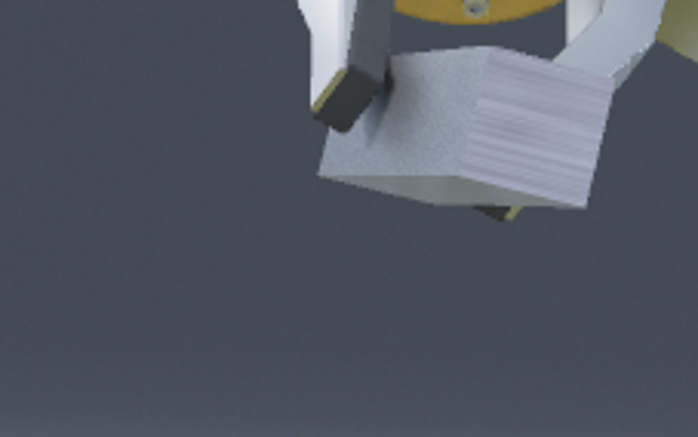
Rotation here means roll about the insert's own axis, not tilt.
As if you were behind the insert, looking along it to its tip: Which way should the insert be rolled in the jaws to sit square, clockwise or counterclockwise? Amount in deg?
Counterclockwise, 15°
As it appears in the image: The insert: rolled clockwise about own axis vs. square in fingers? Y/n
No
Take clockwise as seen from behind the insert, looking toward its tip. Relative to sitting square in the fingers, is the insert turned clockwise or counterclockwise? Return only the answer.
Clockwise
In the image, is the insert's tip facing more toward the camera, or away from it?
Toward
